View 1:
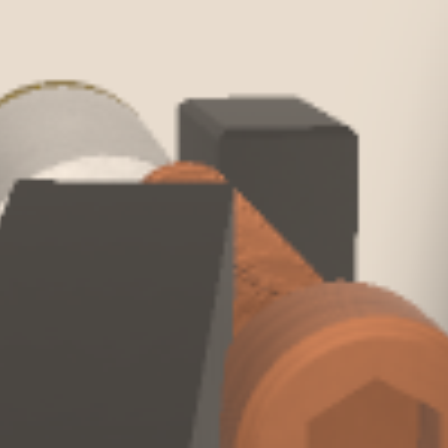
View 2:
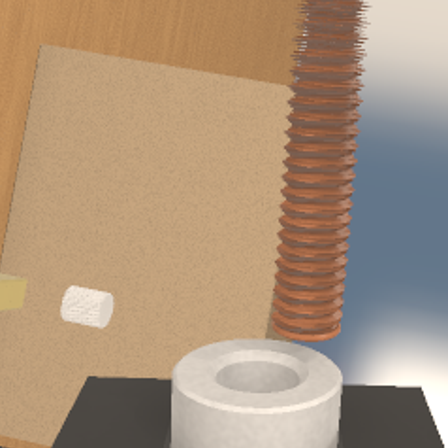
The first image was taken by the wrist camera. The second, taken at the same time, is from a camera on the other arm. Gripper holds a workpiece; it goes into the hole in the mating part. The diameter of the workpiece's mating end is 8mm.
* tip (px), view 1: (180, 215)
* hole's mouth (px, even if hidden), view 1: (100, 283)
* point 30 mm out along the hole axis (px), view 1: (155, 407)
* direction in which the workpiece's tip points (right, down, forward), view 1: [-0.33, -0.04, 0.94]
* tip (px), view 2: (305, 329)
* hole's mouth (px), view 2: (258, 370)
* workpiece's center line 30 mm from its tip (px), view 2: (328, 54)
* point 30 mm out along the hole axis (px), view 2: (272, 84)
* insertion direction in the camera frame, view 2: [-0.08, 0.96, 0.28]
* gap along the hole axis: 0.28 cm
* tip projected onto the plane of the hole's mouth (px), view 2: (304, 352)
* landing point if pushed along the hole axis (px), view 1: (174, 207)

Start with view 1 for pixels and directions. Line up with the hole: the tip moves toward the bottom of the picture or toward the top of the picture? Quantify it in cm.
down, 0.50 cm

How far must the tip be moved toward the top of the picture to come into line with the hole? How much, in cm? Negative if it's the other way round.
-0.50

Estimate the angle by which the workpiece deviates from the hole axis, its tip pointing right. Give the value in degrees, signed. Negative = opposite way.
-1

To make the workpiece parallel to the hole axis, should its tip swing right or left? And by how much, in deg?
right, 1°
